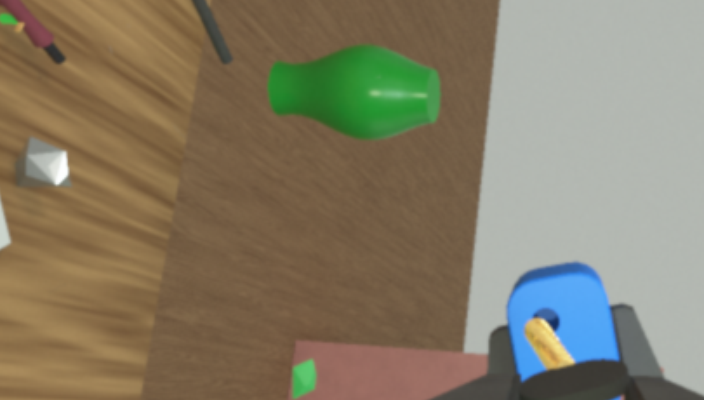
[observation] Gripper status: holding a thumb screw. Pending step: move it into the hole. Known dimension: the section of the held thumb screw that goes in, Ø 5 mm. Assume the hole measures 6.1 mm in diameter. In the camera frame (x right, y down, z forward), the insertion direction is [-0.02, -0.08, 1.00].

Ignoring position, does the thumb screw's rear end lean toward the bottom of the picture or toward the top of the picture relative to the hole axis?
Down
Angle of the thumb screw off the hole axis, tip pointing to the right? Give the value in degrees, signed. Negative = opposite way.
-13
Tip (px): (535, 329)
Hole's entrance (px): (545, 321)
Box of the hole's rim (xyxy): [531, 307, 559, 335]
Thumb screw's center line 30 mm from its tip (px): (569, 379)
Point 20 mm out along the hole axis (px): (543, 340)
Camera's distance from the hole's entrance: 18.5 cm
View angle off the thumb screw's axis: 20 deg
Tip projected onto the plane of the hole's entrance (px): (537, 320)
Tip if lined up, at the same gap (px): (544, 331)
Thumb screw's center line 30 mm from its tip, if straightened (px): (529, 362)
